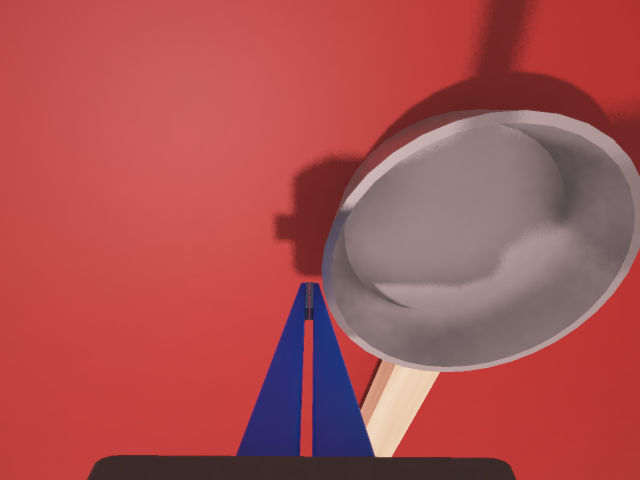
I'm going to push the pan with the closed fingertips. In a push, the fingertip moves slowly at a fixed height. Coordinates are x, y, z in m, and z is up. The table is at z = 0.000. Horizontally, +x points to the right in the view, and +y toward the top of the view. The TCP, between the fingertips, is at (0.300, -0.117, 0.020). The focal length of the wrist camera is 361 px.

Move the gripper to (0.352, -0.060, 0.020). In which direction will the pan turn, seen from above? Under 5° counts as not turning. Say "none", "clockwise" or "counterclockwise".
clockwise
